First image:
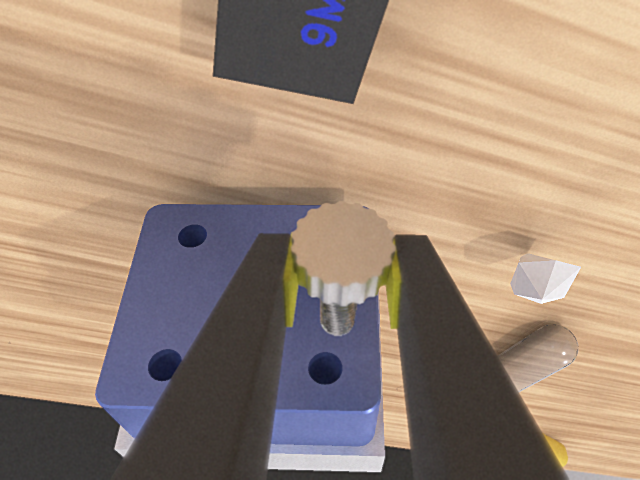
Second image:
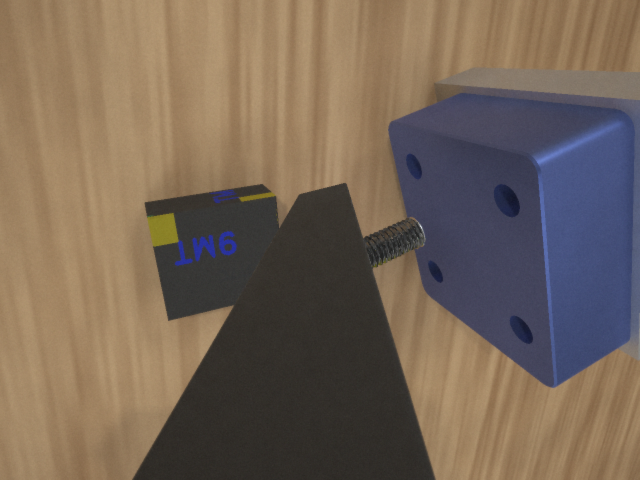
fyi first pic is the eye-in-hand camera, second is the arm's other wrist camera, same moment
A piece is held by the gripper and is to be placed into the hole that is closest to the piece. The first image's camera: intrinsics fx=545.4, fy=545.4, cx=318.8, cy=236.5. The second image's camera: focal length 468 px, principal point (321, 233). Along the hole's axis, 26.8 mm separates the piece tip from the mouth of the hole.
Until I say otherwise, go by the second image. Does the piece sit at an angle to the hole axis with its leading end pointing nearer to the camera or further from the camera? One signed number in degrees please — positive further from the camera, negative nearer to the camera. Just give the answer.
1
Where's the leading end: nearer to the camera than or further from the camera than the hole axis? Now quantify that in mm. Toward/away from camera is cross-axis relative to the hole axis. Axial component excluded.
nearer, 1.6 mm
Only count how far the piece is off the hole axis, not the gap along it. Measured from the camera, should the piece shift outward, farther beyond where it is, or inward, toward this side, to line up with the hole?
Outward
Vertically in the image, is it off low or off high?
High
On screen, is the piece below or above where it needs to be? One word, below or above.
above
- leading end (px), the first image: (337, 320)
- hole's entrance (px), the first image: (325, 368)
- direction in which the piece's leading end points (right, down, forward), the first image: [-0.01, 0.59, 0.81]
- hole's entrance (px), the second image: (506, 200)
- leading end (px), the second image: (416, 231)
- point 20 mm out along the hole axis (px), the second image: (442, 232)
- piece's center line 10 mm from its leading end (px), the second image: (381, 247)
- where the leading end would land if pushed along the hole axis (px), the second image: (504, 189)
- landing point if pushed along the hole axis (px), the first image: (337, 367)
